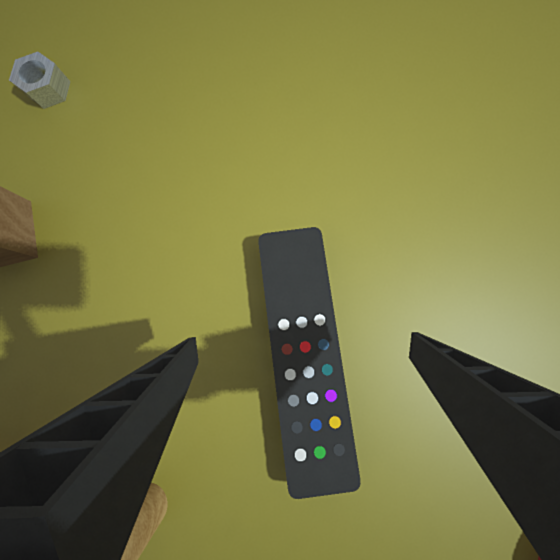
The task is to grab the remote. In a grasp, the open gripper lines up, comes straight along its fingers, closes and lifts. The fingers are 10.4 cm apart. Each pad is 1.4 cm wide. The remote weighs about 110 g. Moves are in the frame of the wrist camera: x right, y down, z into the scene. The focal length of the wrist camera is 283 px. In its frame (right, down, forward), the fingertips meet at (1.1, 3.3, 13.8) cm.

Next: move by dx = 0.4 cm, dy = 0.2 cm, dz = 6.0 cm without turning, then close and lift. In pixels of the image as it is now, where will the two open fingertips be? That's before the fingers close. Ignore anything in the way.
(228, 330) and (376, 327)

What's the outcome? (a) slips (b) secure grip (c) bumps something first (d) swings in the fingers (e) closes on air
b

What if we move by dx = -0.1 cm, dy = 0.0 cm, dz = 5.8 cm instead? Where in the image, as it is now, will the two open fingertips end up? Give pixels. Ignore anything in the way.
(219, 329) and (369, 326)

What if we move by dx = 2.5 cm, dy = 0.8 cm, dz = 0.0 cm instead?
(249, 366) and (462, 361)

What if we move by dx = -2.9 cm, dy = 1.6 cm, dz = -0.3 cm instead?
(135, 384) and (352, 379)

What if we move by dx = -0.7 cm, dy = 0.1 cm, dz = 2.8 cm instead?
(198, 339) and (375, 335)
